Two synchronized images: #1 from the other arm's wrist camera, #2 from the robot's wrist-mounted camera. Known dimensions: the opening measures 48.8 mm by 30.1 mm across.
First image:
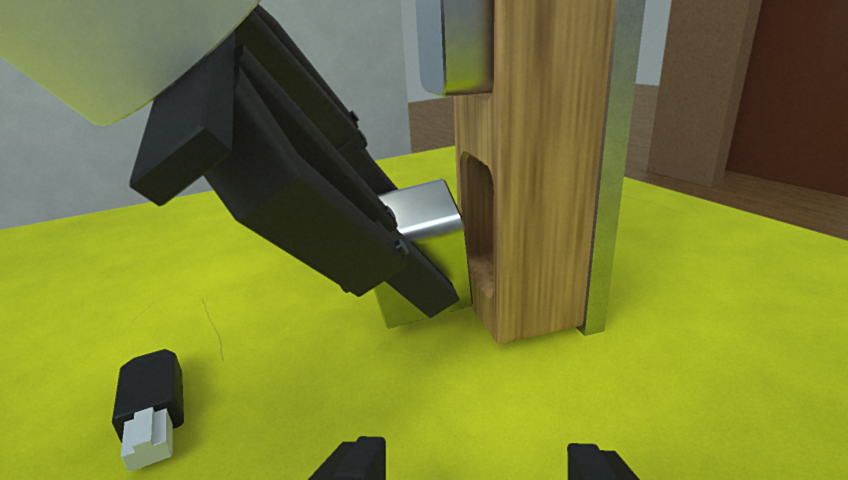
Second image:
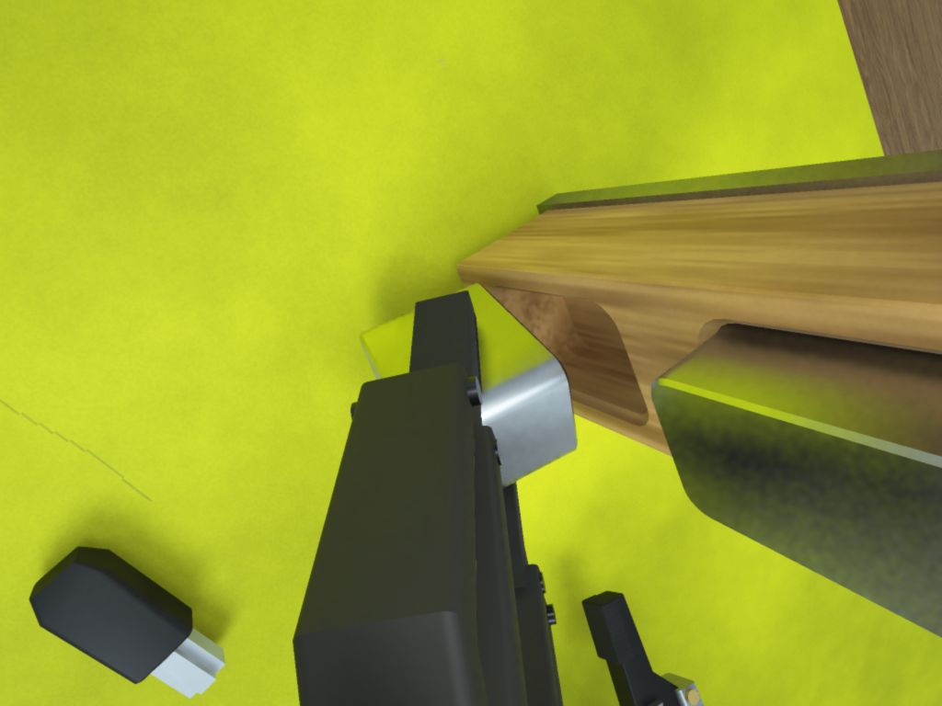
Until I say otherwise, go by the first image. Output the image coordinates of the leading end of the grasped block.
[458, 244]
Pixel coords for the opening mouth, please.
[476, 224]
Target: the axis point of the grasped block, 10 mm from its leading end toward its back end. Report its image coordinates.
[433, 250]
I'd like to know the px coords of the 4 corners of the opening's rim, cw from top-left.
[461, 153], [491, 173], [491, 298], [464, 264]
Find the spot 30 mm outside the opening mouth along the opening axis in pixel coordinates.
[400, 237]
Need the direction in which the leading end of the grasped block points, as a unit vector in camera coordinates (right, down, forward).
[0.96, -0.26, 0.07]
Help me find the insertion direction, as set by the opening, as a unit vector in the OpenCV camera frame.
[0.96, -0.17, 0.22]
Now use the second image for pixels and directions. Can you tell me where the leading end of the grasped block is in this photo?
[524, 360]
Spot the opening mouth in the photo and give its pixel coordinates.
[561, 350]
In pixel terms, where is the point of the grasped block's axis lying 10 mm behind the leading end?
[490, 377]
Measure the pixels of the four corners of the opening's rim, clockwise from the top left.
[491, 290], [605, 309], [647, 424], [530, 378]
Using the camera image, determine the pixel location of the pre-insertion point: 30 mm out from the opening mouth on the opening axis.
[466, 416]
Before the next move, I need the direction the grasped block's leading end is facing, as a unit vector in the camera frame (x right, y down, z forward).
[0.89, -0.41, 0.21]
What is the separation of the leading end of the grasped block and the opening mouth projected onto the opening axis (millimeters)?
7 mm
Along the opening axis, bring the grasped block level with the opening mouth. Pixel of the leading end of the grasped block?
[545, 346]
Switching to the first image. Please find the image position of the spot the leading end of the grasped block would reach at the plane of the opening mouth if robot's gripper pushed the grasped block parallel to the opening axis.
[476, 241]
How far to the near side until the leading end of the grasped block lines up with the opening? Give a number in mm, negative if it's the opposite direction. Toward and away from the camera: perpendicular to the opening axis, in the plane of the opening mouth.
3
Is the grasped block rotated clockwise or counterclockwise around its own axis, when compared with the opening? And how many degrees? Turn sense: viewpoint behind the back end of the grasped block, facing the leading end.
clockwise, 18 degrees
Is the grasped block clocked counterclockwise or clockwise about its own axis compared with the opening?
clockwise
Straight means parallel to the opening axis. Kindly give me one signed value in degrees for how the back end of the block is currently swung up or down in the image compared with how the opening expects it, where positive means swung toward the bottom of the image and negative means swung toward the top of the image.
+5°
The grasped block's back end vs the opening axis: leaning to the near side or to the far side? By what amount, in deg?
far side, 9 degrees
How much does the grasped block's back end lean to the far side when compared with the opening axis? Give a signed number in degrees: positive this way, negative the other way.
9
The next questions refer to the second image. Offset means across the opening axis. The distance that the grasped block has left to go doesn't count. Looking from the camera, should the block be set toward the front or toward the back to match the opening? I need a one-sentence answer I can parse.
It should be set toward the front.
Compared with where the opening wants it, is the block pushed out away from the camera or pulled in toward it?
Pushed out
